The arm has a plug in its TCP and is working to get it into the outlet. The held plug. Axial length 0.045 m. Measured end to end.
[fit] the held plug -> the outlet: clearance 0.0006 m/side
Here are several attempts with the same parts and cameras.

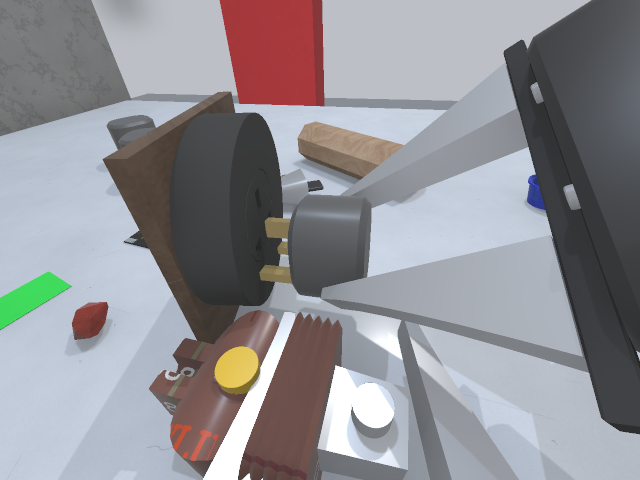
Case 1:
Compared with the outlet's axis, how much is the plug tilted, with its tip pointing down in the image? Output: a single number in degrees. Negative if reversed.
-4
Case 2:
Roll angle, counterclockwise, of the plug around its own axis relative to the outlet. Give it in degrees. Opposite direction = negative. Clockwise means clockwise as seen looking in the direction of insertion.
-9
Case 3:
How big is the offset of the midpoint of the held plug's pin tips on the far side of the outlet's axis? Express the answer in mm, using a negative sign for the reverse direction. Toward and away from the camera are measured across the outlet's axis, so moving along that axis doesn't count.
4.5
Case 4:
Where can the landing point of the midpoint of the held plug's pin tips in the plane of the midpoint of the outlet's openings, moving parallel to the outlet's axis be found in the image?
(263, 241)

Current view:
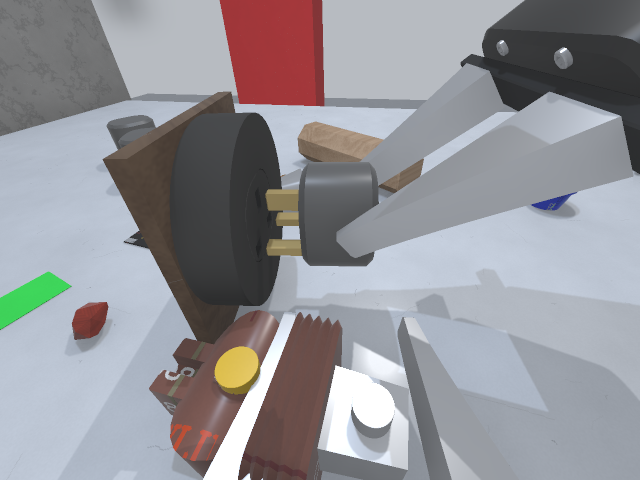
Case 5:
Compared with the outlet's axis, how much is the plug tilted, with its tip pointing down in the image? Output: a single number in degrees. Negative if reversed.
0
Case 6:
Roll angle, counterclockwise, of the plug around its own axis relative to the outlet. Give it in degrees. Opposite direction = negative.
0
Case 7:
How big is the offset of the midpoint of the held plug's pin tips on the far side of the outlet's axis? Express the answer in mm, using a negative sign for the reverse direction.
0.0
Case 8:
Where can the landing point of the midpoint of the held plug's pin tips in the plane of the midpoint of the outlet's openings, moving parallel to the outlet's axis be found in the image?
(261, 214)

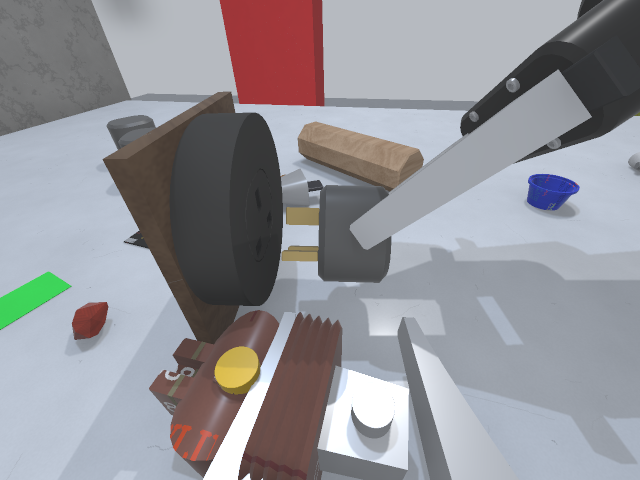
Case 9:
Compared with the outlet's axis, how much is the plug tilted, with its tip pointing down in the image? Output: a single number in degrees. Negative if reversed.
-1
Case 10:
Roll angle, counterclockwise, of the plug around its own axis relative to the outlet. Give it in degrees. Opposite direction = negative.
-34
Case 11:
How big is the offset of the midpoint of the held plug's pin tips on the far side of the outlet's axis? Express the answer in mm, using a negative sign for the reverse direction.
6.4
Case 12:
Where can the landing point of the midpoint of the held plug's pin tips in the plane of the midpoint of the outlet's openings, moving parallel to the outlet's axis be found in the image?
(265, 231)
